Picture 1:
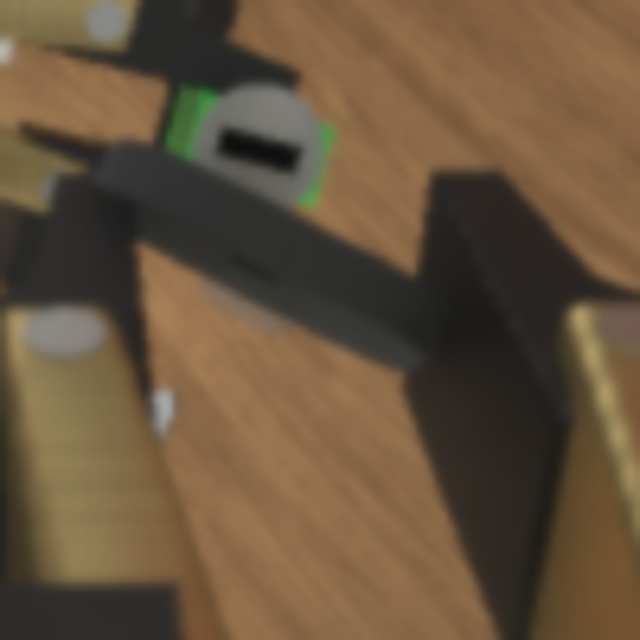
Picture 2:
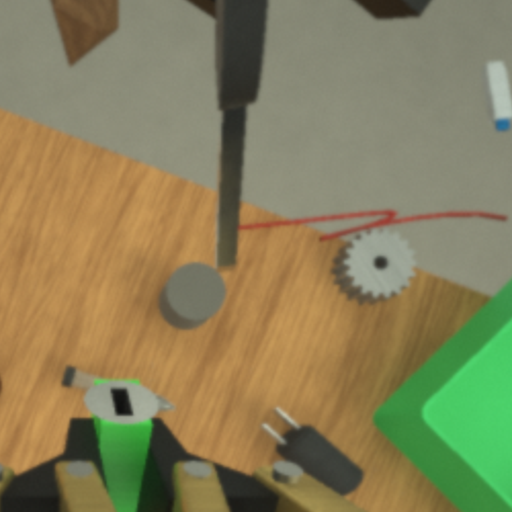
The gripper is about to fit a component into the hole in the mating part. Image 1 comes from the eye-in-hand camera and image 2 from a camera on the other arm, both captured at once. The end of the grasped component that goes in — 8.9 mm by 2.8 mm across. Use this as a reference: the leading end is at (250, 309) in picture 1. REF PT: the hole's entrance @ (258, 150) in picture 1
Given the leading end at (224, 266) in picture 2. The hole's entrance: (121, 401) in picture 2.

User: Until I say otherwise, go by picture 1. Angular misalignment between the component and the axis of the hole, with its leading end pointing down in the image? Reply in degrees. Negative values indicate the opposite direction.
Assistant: 16
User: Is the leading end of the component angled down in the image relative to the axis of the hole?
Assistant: yes
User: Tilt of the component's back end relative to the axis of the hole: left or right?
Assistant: left
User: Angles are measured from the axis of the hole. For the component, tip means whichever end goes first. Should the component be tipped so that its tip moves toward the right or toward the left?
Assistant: Its tip should move toward the left.
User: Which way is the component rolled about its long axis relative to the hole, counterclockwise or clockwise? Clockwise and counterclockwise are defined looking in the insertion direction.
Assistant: clockwise
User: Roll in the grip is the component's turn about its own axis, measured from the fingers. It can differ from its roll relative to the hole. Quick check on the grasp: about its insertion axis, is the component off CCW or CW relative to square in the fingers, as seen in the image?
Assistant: CW
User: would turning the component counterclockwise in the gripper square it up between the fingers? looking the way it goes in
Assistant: yes
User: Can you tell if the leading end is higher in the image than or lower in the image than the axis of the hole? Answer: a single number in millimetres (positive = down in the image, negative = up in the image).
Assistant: 12.9
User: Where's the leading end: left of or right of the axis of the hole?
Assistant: left
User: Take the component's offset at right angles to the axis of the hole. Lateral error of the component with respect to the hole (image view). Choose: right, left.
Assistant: Left
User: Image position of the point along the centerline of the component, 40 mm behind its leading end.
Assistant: (265, 254)
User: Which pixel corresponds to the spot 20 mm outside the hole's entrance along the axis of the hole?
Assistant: (287, 167)
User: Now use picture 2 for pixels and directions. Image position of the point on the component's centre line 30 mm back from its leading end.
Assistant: (235, 35)
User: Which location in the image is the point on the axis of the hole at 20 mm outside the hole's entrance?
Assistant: (133, 307)
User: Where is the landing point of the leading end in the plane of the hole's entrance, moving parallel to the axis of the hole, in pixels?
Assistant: (190, 404)
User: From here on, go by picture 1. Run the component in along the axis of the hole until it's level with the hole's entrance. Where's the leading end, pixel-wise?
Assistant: (216, 262)
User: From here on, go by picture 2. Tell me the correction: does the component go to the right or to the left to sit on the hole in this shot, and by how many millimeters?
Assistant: To the left, 13.4 millimeters
